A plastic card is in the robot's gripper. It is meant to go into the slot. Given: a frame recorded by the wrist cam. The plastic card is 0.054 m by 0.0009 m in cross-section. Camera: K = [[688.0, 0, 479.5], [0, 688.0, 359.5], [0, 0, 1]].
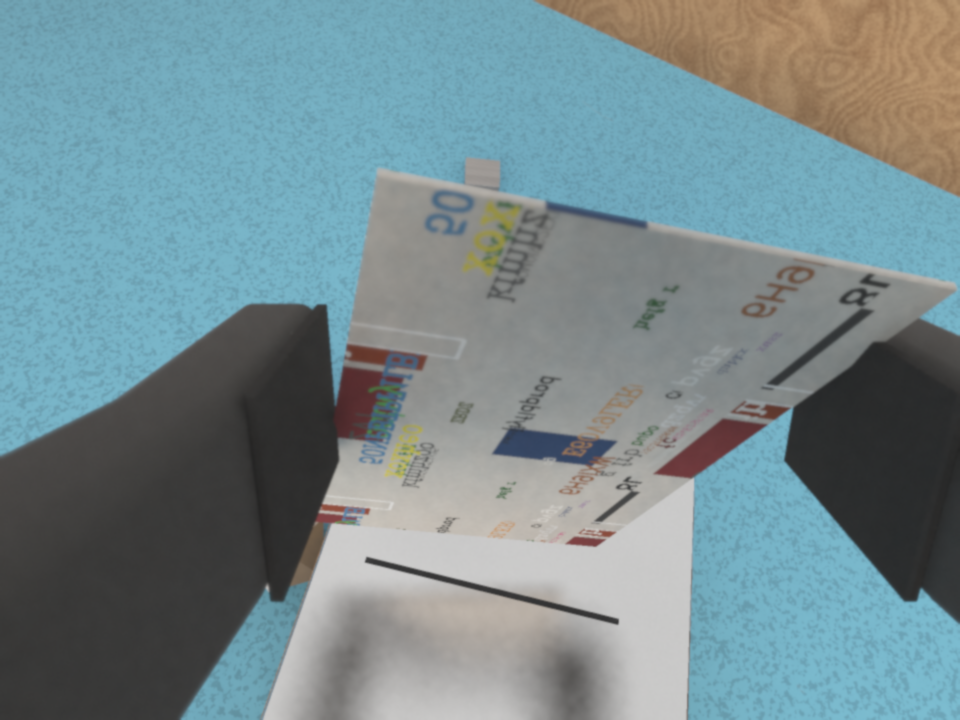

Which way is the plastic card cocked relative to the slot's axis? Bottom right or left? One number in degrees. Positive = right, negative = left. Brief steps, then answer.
Bottom at (461, 532)
50 mm back along its center line: (551, 417)
If it were straight, that would be at (495, 396)
The difference has a component of 60.5 px right
At about 7.83 px/mm, that's 60.5 / 7.83 = 7.7 mm
Its upper end leans asin(7.7 / 50) = 9° that way, so its bottom points left
Answer: -9
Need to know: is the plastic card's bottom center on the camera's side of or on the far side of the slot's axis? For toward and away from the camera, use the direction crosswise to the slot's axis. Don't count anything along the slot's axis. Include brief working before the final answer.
Bottom at (461, 532), slot at (491, 590)
Gap along the axis ≈ 20.0 mm
Pushed straight in, it lands at (453, 566)
Its miss has a component of 10.2 px away from the camera
Scale that way ≈ 4.74 px/mm
Offset = 10.2 / 4.74 = 2.2 mm
Answer: Far side
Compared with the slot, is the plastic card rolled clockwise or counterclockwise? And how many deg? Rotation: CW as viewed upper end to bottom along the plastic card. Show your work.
Across its bottom, its midline runs from (323, 520) to (588, 544)
Matched to the slot, that would run from (330, 493) to (588, 571)
So it's rolled about 12° counterclockwise
Answer: Counterclockwise, 12°
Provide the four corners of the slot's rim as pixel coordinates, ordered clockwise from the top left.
(370, 557), (614, 617), (613, 624), (369, 563)
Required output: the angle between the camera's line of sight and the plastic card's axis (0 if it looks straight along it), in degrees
22°
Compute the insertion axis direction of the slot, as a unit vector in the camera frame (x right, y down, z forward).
[-0.11, 0.56, 0.82]
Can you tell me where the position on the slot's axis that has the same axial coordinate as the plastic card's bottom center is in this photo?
(504, 560)
